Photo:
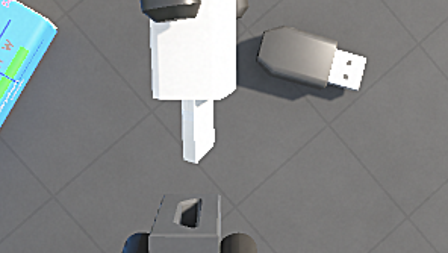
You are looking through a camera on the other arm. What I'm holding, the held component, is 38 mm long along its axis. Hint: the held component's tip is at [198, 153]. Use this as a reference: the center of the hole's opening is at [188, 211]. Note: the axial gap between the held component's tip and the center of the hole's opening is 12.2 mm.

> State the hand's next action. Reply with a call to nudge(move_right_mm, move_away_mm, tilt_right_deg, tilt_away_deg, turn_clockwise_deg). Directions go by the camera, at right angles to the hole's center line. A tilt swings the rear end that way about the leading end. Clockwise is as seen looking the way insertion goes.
nudge(-2.0, 1.1, 1, 0, -9)
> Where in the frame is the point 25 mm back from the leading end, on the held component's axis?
[195, 22]
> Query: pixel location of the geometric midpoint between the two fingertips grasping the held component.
[202, 20]
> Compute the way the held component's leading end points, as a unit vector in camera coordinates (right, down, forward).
[0.01, 0.98, 0.20]
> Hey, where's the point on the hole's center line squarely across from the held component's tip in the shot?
[188, 152]
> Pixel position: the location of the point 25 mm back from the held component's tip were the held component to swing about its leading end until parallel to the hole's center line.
[197, 22]
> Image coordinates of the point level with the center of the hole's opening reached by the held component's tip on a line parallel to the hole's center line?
[198, 213]
